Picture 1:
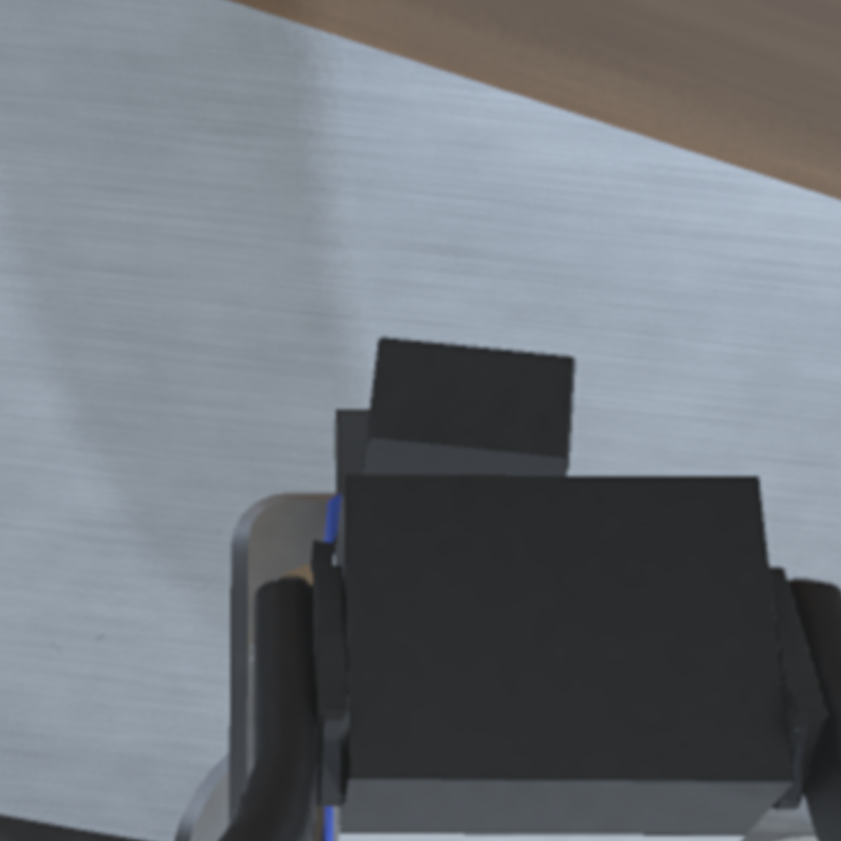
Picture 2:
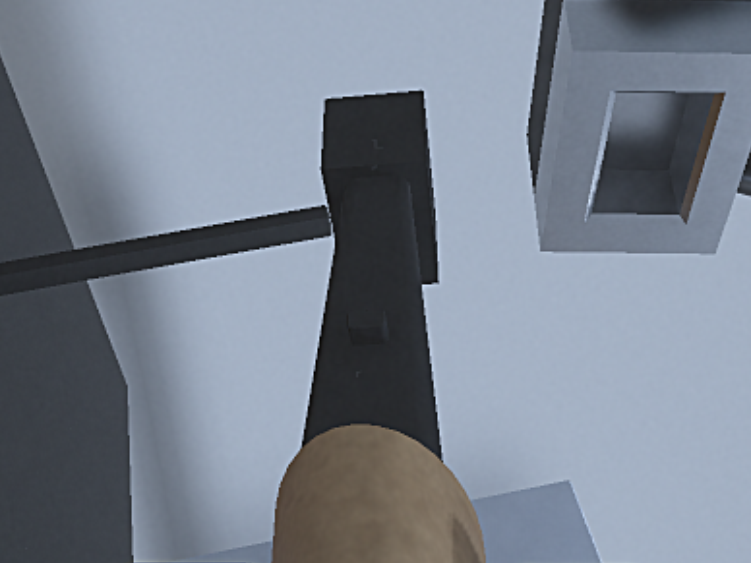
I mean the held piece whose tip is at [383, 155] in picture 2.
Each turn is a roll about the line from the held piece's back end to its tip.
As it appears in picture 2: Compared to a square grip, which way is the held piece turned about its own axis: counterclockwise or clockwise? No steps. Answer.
counterclockwise
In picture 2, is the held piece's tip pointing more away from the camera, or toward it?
away
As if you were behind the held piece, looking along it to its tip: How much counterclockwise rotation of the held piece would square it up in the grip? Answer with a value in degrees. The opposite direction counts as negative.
-7
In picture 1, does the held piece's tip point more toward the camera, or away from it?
toward
